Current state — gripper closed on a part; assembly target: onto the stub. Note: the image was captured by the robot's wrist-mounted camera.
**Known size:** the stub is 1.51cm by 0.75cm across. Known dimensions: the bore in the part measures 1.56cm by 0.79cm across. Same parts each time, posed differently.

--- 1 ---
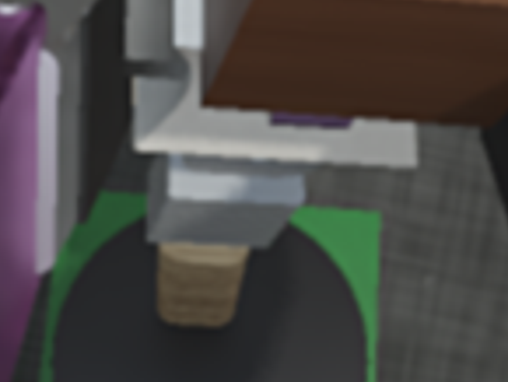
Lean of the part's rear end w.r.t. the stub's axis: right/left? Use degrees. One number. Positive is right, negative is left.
+7
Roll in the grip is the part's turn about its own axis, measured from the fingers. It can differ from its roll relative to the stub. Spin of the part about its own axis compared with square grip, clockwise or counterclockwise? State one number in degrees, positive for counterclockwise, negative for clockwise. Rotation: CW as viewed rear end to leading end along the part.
+3
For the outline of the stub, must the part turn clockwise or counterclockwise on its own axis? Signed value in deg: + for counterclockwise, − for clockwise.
-3
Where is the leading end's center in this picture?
(208, 209)
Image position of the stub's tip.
(204, 238)
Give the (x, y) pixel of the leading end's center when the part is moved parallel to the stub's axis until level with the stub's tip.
(205, 238)

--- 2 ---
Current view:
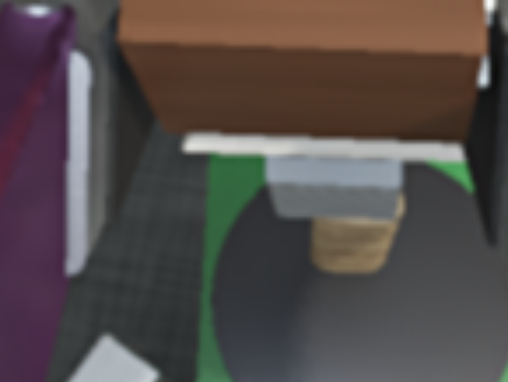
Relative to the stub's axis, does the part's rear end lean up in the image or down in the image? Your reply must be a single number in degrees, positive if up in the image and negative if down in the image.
0
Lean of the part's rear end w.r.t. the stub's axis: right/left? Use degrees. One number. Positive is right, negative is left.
-3
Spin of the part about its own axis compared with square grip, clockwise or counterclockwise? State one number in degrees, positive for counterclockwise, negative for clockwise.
0
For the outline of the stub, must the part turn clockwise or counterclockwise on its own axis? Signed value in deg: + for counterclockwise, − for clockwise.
+1
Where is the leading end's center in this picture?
(338, 182)
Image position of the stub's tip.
(360, 199)
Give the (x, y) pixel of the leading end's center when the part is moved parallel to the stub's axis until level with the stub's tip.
(334, 205)

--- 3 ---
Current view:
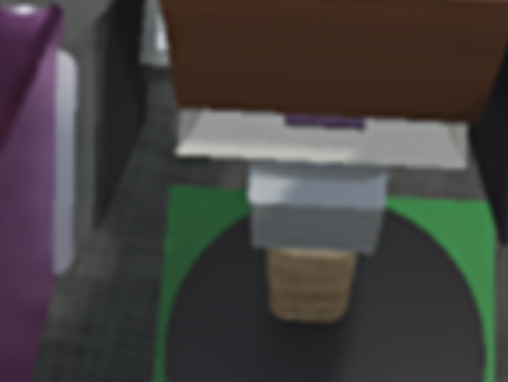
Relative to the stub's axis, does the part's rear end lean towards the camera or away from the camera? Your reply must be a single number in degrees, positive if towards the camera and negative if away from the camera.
0
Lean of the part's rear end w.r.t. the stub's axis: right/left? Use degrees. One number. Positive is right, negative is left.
0
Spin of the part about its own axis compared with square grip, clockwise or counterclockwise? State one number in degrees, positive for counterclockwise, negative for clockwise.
0
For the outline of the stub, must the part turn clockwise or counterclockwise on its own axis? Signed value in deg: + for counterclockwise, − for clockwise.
0
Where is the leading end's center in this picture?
(315, 214)
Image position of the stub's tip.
(313, 230)
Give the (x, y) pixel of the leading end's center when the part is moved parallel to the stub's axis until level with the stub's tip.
(313, 230)
